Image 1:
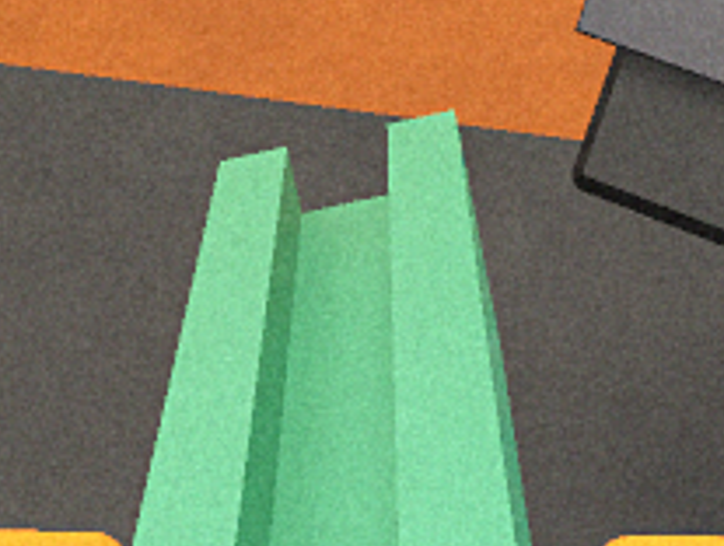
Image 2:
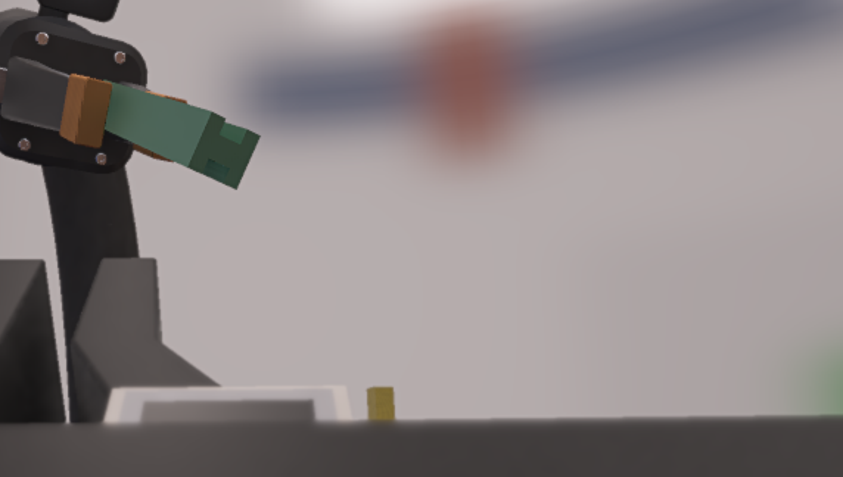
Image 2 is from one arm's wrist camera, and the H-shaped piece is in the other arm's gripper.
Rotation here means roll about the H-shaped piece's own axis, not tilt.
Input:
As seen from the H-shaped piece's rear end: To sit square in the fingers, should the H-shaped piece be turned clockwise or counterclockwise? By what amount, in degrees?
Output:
Clockwise, 13°

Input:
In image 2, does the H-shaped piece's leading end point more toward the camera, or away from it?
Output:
Toward

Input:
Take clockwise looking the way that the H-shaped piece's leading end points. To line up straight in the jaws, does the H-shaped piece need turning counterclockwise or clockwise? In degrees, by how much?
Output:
Clockwise, 13°
